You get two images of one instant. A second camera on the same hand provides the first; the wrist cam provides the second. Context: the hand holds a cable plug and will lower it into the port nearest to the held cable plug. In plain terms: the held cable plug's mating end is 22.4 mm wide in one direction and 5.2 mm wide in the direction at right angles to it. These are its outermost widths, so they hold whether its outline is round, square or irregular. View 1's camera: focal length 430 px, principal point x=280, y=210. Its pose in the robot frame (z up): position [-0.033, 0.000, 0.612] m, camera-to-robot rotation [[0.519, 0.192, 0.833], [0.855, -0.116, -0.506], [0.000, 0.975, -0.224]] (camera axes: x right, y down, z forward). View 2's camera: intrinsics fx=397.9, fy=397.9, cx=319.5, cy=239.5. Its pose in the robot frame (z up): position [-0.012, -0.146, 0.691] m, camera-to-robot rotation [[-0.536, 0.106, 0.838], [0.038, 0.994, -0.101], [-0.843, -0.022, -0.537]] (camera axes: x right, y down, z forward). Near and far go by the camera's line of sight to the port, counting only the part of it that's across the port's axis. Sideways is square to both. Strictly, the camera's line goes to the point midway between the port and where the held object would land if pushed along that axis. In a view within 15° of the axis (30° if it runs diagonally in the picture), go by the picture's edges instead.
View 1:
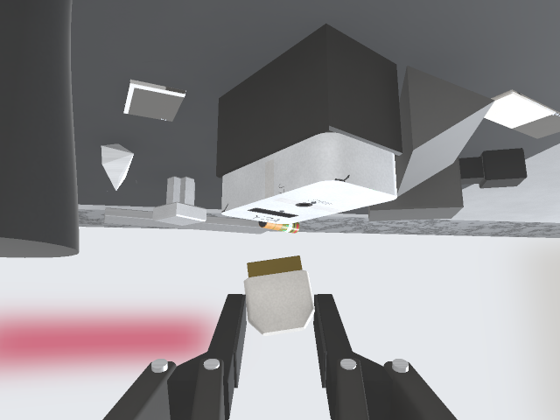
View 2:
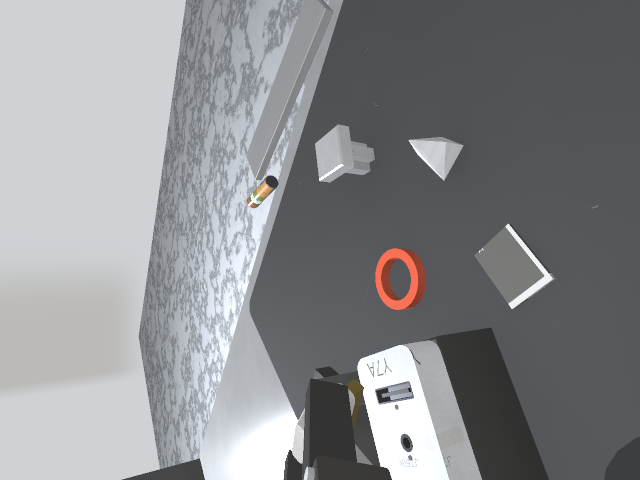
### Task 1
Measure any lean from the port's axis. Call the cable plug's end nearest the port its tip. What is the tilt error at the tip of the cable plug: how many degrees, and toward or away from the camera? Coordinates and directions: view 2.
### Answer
3° away from the camera
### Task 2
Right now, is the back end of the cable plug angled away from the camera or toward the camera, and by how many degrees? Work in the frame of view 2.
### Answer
Toward the camera, 3 degrees
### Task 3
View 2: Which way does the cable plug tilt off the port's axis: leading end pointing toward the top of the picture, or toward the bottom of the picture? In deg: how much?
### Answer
17° up
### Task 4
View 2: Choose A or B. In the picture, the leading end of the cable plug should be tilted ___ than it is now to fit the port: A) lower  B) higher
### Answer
A
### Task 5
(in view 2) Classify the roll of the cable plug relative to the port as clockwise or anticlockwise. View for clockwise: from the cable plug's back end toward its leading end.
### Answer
Anticlockwise
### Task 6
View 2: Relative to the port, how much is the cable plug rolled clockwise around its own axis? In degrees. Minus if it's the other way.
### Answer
-39
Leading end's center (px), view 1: x=273, y=261
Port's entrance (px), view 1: x=273, y=213
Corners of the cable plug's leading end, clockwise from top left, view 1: x=246, y=262, x=299, y=255, x=299, y=259, x=247, y=267
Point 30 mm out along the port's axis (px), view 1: x=273, y=283
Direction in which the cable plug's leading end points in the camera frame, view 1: [-0.14, -0.87, 0.46]
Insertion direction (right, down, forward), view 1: [0.00, -0.97, 0.22]
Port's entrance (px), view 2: x=393, y=393
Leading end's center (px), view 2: x=354, y=403
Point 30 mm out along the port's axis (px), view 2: x=335, y=407
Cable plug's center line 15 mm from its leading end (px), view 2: x=328, y=422
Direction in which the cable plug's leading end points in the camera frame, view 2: [0.72, -0.22, 0.66]
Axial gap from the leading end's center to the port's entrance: 21 mm
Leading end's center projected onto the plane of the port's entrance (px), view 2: x=393, y=393
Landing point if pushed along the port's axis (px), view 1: x=273, y=213
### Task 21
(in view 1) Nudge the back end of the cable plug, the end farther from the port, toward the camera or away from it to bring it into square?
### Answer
Away from it
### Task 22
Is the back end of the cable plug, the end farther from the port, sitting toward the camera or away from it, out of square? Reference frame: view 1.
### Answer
Toward the camera
